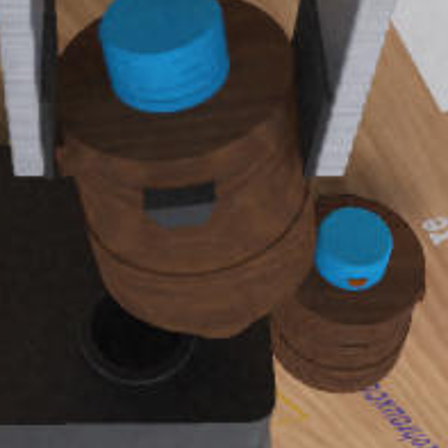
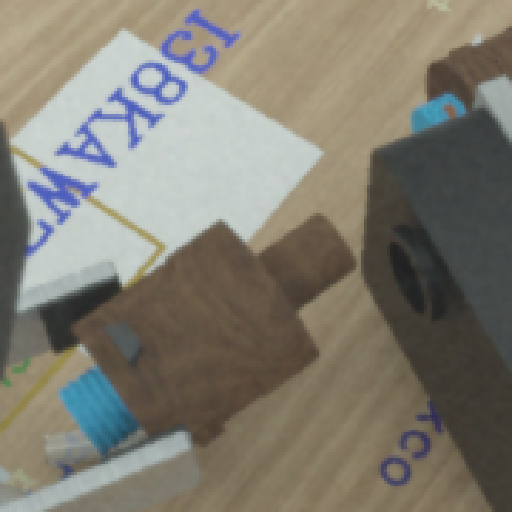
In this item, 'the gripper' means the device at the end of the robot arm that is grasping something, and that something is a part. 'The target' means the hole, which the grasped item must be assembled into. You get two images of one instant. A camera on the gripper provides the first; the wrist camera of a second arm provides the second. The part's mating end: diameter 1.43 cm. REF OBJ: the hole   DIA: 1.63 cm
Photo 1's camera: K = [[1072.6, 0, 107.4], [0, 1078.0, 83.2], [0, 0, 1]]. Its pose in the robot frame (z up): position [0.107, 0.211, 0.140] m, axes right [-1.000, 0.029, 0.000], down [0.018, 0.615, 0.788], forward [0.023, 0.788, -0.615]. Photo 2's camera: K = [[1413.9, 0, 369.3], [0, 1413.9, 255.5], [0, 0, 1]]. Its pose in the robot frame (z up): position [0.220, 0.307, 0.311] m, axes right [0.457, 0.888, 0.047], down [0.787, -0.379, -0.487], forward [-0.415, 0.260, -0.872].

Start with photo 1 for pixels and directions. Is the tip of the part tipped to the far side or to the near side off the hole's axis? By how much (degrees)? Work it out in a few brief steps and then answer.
Tip at [218, 304]
50 mm back along its center line: [174, 92]
If it were straight, that would be at [240, 133]
The difference has a component of 42.4 px to the far side
At about 5.93 px/mm, that's 42.4 / 5.93 = 7.2 mm
Its rear end leans asin(7.2 / 50) = 8° that way, so its tip points to the near side
So: Near side, 8 degrees
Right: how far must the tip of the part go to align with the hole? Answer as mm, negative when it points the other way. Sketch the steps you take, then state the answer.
Tip at [218, 304], hole at [136, 325]
Gap along the axis ≈ 8.9 mm
Pushed straight in, it lands at [215, 327]
Its miss has a component of 78.7 px right
Scale that way ≈ 5.67 px/mm
Offset = 78.7 / 5.67 = 13.9 mm
So: -13.9
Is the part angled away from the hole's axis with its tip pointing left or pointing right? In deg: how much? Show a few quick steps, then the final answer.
Tip at [218, 304]
50 mm back along its center line: [174, 92]
If it were straight, that would be at [240, 133]
The difference has a component of 68.0 px left
At about 7.37 px/mm, that's 68.0 / 7.37 = 9.2 mm
Its rear end leans asin(9.2 / 50) = 11° that way, so its tip points right
So: Right, 11 degrees
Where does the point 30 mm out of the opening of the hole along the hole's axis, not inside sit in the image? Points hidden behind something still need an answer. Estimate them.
[136, 240]
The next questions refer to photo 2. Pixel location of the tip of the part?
[337, 239]
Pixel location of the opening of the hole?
[406, 278]
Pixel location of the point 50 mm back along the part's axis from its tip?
[137, 382]
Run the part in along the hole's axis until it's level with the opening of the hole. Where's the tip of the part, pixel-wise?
[375, 224]
